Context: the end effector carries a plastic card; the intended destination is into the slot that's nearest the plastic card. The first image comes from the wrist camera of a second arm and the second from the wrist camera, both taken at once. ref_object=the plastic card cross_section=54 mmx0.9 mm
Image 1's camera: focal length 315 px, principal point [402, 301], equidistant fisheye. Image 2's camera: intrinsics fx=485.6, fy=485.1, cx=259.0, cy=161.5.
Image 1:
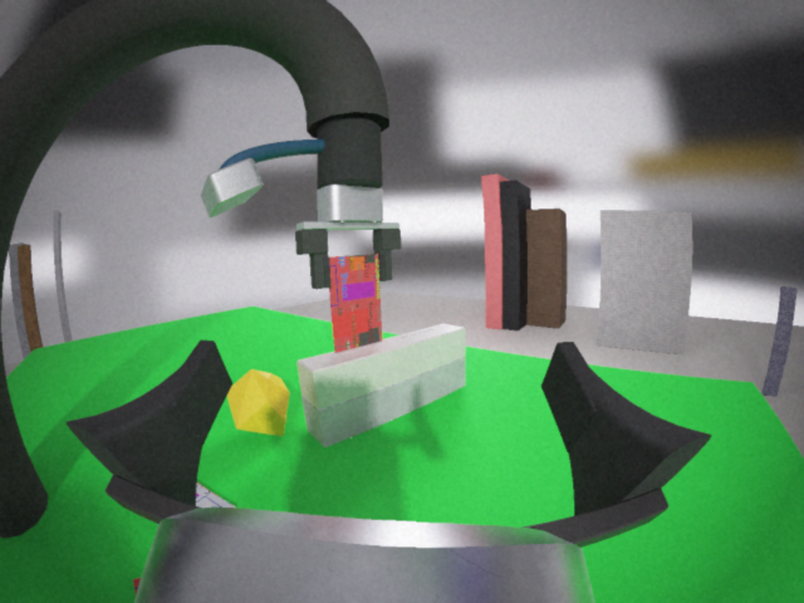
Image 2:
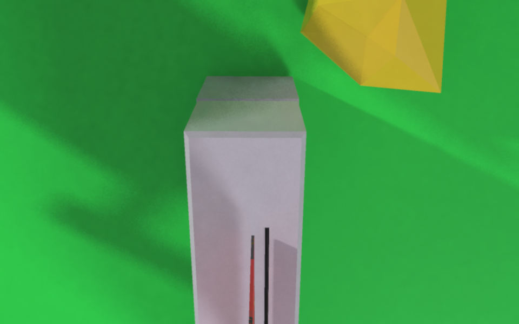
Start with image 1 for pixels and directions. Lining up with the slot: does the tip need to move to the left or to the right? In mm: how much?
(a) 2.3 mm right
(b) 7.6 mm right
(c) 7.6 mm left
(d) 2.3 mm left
d
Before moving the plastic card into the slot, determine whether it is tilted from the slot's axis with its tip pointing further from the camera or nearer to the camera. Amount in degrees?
0.0 deg
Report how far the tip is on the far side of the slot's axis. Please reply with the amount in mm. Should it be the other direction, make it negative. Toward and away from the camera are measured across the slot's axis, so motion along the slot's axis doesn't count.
-3.7
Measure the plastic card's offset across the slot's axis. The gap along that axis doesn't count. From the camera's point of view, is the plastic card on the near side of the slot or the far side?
The near side.
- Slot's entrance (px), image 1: [357, 349]
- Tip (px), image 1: [359, 346]
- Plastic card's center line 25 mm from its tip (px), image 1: [357, 321]
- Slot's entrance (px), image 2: [266, 298]
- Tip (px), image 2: [253, 305]
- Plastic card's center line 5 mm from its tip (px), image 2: [253, 316]
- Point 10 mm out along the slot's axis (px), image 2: [266, 319]
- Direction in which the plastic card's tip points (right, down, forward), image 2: [0.00, -0.38, 0.93]
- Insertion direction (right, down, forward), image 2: [0.00, -0.38, 0.93]
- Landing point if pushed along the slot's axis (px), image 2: [253, 299]
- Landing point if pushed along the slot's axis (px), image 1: [360, 350]
